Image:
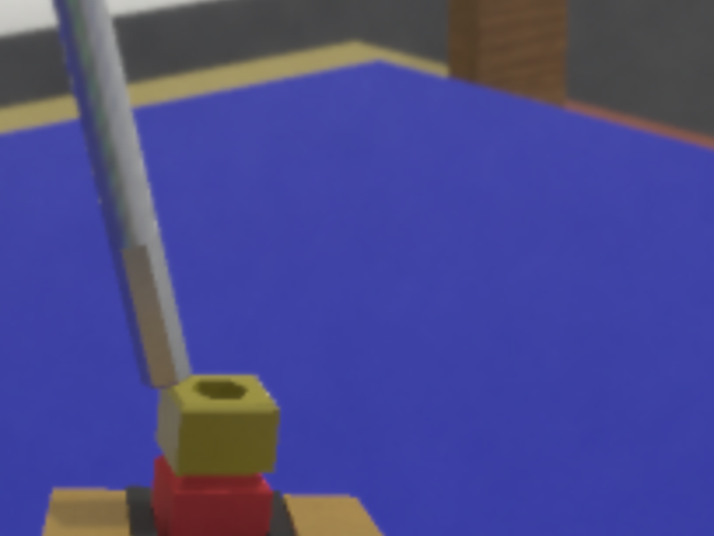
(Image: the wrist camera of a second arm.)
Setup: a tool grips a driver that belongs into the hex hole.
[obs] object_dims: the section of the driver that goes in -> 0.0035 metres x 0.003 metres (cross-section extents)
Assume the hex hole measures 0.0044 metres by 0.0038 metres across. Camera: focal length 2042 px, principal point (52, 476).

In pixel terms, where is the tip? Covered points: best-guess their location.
(167, 382)
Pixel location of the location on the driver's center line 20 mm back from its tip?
(101, 96)
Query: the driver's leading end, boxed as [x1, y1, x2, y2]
[143, 374, 190, 390]
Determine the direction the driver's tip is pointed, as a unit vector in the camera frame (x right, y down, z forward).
[0.23, 0.93, 0.27]
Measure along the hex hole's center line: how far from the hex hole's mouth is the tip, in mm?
2.4 mm
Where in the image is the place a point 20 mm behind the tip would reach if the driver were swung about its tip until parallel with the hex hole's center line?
(187, 94)
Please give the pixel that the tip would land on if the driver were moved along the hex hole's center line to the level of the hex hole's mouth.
(164, 415)
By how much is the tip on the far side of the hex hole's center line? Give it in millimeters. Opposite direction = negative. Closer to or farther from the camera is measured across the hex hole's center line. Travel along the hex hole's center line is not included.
-5.9
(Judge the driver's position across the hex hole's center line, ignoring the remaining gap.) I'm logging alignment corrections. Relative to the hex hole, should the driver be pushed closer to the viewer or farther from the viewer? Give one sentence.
It should be pushed farther from the viewer.
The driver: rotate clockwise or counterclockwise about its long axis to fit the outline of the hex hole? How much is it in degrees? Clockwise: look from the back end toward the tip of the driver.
Hard to tell from this view: probably between 1 degree clockwise and 31 degrees counterclockwise. I'd look again from closer, or from another side.
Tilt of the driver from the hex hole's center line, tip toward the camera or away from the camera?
toward
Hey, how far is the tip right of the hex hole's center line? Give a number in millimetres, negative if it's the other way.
-3.7
